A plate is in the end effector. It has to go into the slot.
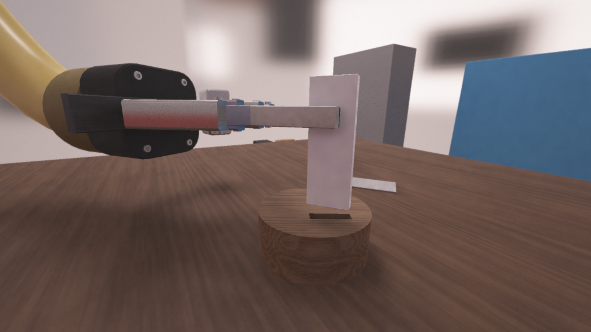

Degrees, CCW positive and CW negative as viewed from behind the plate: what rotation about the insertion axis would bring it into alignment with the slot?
22°
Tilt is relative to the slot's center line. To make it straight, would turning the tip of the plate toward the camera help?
No
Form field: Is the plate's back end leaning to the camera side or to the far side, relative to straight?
The back end leans 2° to the far side.
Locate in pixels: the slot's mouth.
(330, 216)
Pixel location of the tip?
(328, 205)
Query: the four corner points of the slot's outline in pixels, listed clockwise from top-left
(309, 213), (349, 213), (352, 219), (309, 218)
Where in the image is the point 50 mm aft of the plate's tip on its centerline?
(332, 111)
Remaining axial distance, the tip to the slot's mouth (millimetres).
7.8 mm
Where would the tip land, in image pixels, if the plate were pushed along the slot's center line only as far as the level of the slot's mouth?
(327, 218)
